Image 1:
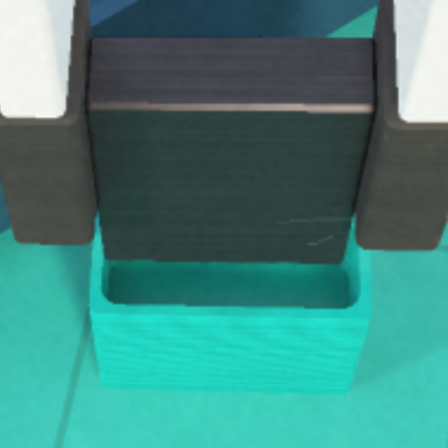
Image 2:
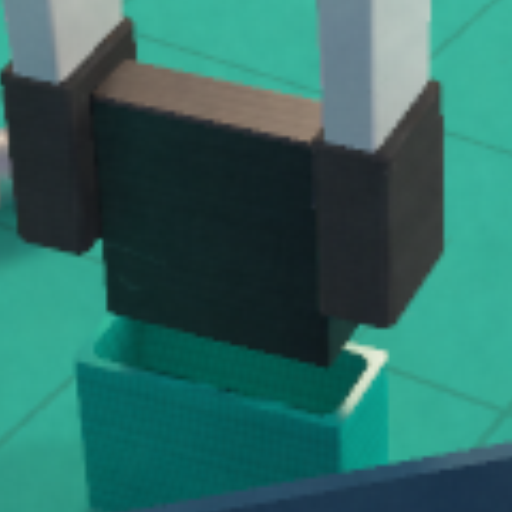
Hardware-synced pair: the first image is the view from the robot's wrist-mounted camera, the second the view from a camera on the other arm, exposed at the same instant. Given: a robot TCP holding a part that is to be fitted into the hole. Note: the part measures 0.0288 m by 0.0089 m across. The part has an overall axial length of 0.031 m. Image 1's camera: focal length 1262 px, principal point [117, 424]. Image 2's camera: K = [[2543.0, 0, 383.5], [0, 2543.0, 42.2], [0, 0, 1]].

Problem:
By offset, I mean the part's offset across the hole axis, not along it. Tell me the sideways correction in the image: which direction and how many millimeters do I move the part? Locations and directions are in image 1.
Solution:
Right, 1 mm
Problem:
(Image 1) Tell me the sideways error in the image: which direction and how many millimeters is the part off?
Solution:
Left, 1 mm
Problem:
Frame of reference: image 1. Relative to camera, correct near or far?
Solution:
Near
